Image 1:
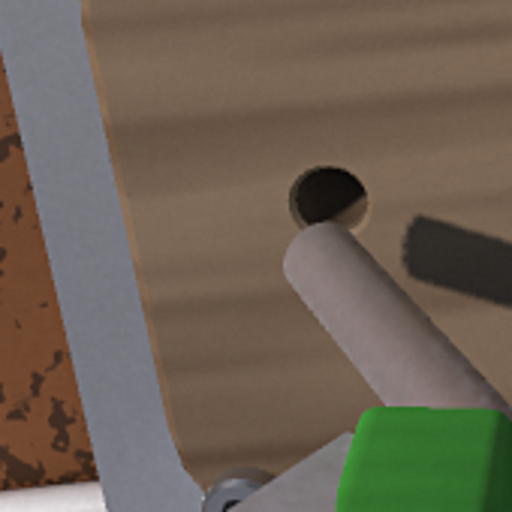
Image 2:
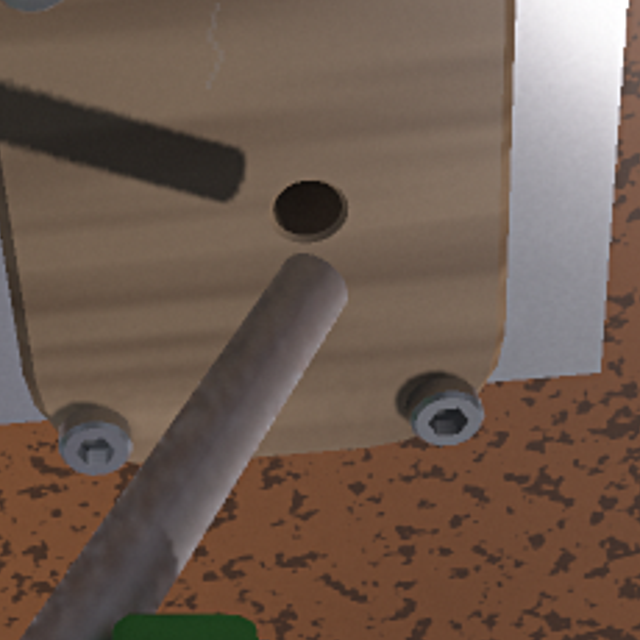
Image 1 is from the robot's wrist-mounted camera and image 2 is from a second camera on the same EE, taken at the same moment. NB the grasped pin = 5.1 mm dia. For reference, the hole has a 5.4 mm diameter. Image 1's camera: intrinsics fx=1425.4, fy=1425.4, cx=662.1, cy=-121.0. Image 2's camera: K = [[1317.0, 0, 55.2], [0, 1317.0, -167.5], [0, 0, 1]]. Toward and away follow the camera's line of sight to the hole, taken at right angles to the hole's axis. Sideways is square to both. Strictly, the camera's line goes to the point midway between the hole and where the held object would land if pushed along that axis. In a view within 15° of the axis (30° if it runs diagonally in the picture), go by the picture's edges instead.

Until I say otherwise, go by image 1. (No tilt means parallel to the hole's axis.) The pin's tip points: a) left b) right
a
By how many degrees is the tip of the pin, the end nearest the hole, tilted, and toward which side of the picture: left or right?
30° to the left
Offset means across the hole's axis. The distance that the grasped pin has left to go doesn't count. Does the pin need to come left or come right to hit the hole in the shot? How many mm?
Left, 1 mm
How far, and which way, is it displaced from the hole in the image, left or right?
1 mm right
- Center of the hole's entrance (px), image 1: (330, 203)
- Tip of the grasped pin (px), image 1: (319, 256)
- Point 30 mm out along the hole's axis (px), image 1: (207, 460)
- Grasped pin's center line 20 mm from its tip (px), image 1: (444, 402)
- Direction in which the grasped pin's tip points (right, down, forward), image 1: [-0.55, -0.21, 0.81]
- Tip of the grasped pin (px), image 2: (314, 283)
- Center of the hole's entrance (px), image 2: (308, 211)
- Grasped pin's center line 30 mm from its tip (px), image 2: (101, 607)
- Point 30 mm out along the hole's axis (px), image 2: (402, 558)
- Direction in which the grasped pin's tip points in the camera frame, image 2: [0.54, -0.33, 0.77]
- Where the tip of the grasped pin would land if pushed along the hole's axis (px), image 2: (295, 211)
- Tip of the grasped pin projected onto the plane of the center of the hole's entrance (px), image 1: (344, 203)
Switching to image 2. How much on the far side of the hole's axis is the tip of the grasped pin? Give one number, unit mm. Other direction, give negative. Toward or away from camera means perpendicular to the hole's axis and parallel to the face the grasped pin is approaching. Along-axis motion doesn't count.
0
